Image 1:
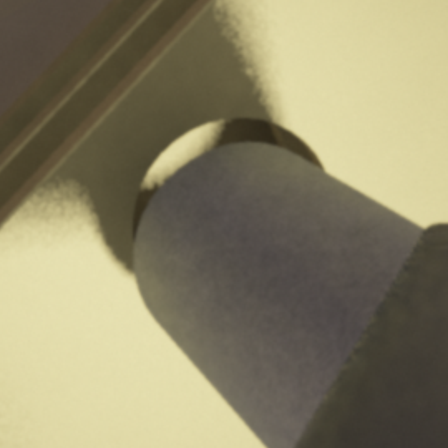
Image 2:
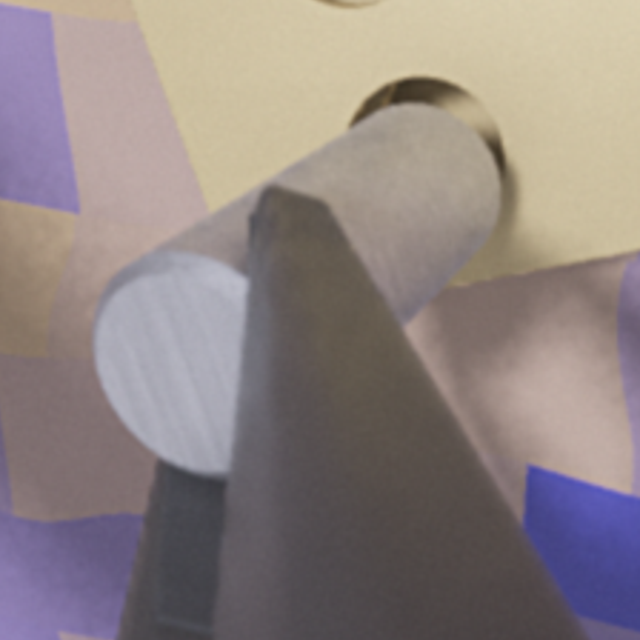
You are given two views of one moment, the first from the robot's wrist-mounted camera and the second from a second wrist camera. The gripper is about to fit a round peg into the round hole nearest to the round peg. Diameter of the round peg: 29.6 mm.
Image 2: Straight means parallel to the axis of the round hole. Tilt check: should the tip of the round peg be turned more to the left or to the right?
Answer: left
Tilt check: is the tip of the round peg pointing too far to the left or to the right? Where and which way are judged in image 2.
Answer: right
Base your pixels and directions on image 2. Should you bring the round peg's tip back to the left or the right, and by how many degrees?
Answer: The left, 3.7°
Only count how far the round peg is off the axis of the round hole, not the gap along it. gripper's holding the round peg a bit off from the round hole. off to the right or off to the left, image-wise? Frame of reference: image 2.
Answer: to the right
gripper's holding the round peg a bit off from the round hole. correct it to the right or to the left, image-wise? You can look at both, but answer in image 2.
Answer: to the left
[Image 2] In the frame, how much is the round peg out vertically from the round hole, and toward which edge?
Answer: 1.2 mm, toward the bottom edge
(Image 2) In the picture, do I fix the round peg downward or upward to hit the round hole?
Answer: Fix it upward in the picture.
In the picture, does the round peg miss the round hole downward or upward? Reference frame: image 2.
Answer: It misses downward in the picture.
